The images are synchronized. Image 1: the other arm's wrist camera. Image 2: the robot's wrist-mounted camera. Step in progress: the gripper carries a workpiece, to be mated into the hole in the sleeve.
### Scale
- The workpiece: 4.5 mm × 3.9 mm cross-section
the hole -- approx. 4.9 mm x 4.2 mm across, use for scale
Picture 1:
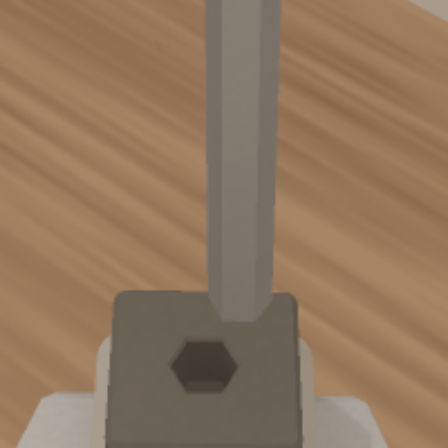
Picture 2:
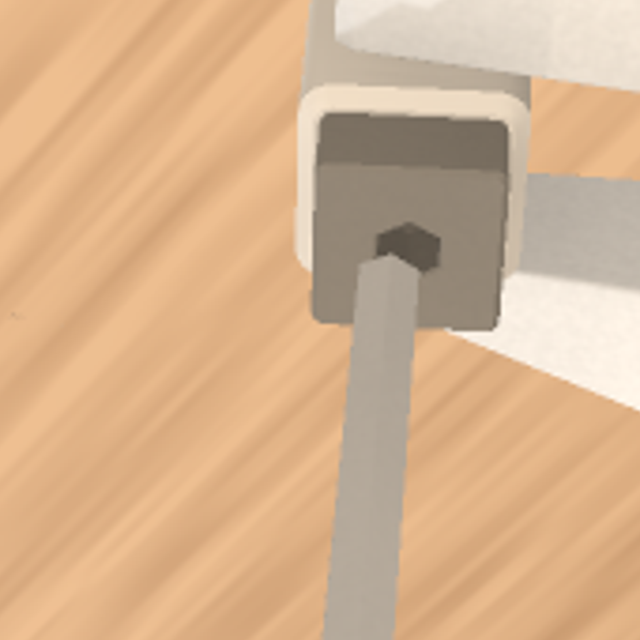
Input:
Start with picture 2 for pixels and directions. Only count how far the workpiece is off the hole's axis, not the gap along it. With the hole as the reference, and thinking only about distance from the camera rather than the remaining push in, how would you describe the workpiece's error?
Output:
Closer to the camera than the target
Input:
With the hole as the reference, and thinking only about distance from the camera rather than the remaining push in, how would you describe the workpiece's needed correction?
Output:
Further from the camera
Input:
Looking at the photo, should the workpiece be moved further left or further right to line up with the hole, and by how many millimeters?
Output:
Further right, 1.3 mm
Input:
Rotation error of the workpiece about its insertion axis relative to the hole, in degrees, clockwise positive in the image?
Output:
+4
